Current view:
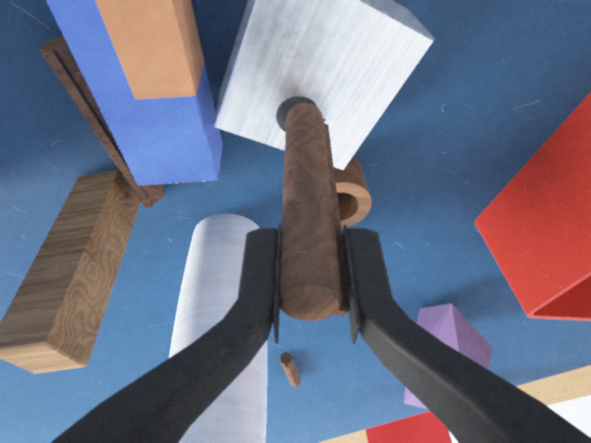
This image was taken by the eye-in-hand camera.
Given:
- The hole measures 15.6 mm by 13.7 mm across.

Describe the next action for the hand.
Tilt the held component's tail end 4 deg to the right and 3 deg away from the viewer, pivoting on its tip. Shift the held component 2 mm to the left and 1 mm toward the viewer. Then push it straight in.
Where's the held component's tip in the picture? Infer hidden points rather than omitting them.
[304, 119]
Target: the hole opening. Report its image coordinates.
[297, 116]
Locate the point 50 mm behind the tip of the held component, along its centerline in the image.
[308, 231]
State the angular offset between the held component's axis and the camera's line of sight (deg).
29 deg
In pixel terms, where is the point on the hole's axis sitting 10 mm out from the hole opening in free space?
[300, 133]
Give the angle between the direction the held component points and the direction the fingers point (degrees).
0 deg
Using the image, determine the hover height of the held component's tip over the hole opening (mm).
1 mm
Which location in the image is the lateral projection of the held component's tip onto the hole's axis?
[298, 118]
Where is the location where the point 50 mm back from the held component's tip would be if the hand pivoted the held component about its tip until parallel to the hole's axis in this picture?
[324, 237]
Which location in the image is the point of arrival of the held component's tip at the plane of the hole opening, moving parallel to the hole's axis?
[304, 117]
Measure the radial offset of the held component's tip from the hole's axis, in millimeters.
2 mm
